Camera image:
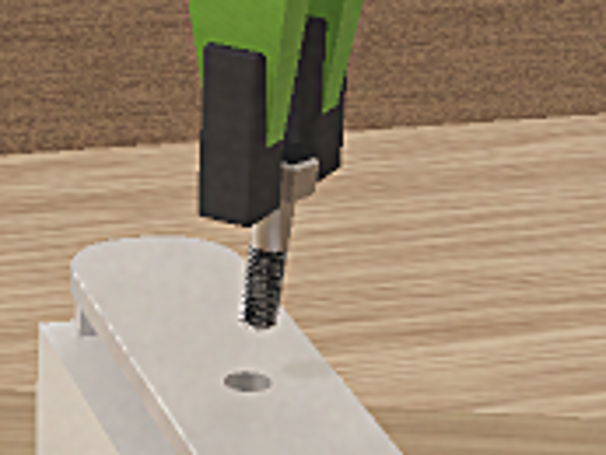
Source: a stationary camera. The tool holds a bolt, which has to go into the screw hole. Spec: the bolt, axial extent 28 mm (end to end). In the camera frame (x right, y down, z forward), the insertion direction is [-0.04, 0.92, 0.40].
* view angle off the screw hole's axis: 65°
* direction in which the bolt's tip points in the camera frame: [-0.13, 0.89, 0.44]
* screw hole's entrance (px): [247, 381]
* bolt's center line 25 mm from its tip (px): [280, 169]
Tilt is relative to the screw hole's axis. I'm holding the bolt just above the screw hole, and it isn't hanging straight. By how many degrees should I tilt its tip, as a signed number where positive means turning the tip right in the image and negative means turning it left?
5°
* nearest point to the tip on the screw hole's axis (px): [250, 325]
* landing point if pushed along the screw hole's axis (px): [254, 378]
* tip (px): [257, 321]
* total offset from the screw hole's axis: 2 mm
